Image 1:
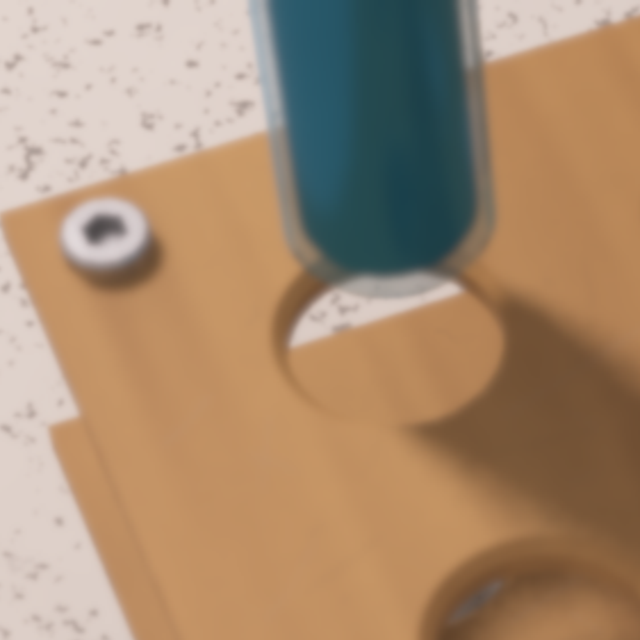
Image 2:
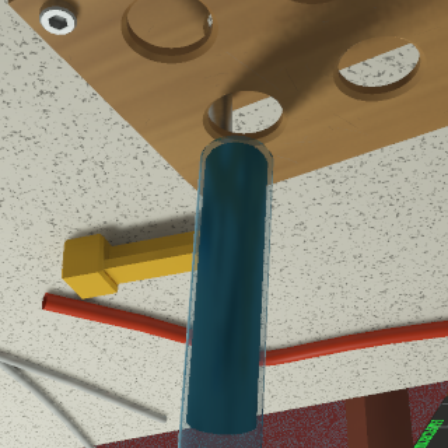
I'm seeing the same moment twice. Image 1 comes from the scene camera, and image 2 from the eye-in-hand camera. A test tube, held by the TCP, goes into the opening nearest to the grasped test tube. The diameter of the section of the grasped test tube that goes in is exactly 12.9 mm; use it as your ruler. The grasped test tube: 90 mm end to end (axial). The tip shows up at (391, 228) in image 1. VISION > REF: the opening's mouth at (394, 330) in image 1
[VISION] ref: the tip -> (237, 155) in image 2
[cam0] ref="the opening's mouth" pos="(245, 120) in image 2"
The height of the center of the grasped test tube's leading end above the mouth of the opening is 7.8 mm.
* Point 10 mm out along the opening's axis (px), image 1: (384, 223)
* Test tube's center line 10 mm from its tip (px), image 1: (376, 106)
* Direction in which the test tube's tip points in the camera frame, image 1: [0.02, 0.57, 0.82]
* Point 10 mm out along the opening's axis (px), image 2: (246, 166)
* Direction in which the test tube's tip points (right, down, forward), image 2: [0.06, -0.92, 0.38]
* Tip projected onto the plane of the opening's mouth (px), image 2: (236, 120)
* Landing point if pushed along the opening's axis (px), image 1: (398, 311)
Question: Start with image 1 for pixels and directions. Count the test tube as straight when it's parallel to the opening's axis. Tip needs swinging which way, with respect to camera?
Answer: Away from the camera.
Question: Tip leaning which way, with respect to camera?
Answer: Toward the camera.
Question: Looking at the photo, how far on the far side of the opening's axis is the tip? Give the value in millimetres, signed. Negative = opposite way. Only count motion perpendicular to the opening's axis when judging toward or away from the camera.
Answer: 1.5
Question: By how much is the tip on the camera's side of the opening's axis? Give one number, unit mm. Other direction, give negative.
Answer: -1.5
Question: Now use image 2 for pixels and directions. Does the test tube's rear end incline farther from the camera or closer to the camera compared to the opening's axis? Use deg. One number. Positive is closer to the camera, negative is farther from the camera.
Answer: -2
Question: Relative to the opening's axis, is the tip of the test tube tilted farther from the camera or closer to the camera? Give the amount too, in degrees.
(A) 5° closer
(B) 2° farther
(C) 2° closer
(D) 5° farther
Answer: C
